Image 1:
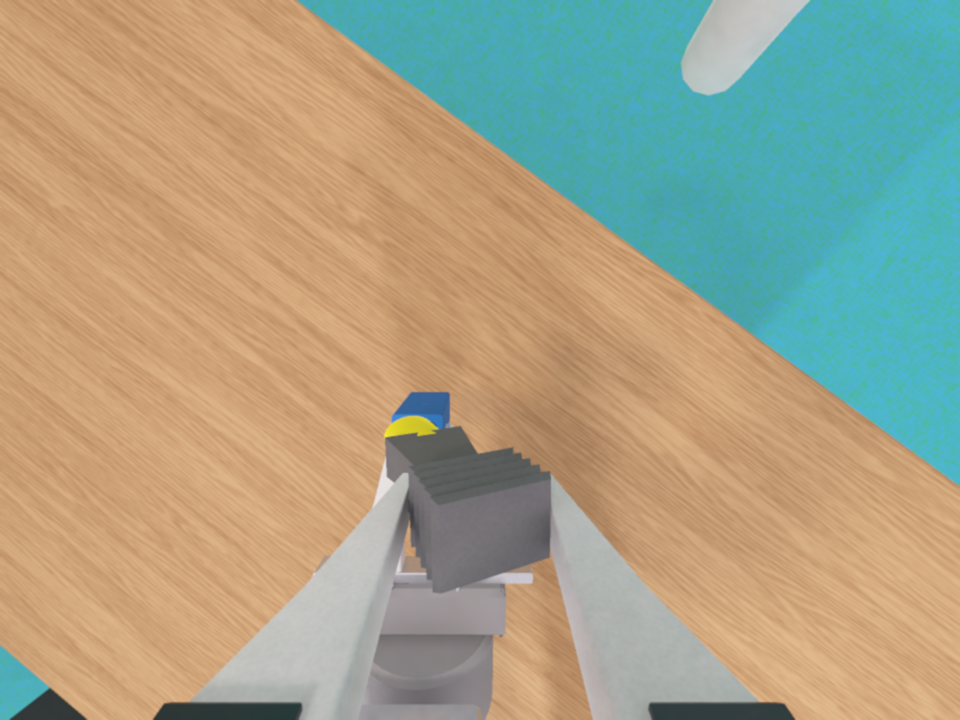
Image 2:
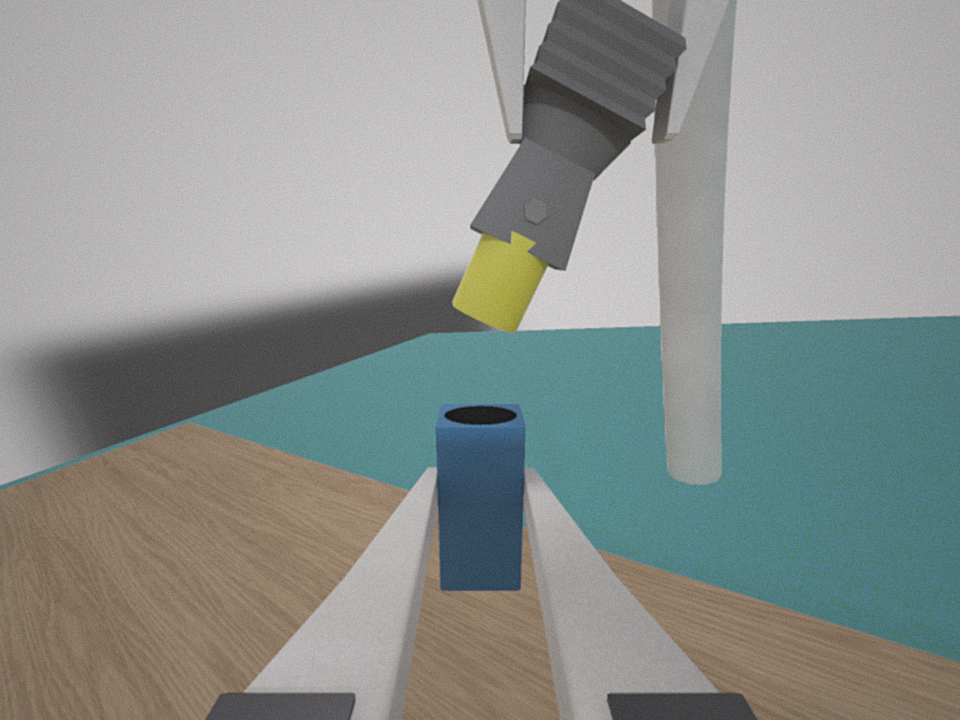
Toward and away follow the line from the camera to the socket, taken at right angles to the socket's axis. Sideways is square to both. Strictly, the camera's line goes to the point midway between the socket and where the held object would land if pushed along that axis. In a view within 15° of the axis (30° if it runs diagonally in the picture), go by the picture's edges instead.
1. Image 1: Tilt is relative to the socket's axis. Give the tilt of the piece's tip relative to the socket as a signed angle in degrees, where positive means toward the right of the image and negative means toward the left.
-21.9°
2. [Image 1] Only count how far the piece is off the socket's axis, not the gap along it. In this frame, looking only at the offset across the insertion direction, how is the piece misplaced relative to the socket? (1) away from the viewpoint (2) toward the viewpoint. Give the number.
2
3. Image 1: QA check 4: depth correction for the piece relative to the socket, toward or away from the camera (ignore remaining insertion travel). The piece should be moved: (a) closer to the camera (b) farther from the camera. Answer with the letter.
b
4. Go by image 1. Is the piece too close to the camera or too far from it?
Too close
